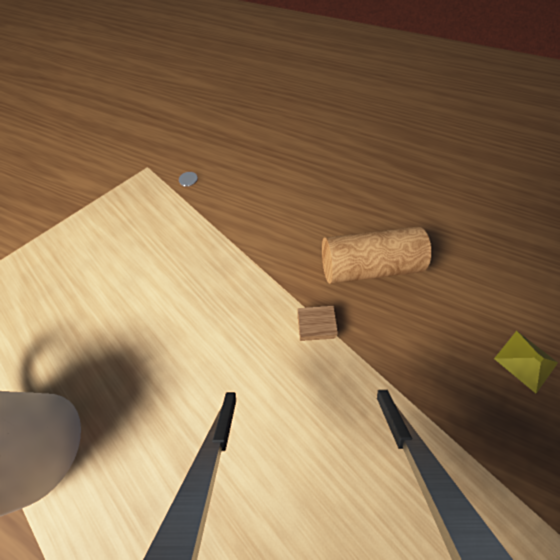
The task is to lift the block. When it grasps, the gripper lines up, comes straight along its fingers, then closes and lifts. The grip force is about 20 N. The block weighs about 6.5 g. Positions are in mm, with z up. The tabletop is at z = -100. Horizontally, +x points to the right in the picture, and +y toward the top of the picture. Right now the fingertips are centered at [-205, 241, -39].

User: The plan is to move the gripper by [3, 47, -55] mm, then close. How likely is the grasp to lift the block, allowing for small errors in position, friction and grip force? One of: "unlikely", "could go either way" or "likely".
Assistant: could go either way

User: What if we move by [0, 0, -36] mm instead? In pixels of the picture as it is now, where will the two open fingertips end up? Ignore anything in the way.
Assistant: [245, 398] and [362, 396]

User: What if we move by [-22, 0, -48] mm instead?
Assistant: [218, 399] and [328, 397]

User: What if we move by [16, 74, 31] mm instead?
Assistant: [262, 257] and [400, 253]

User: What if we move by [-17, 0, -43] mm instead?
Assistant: [223, 398] and [335, 396]
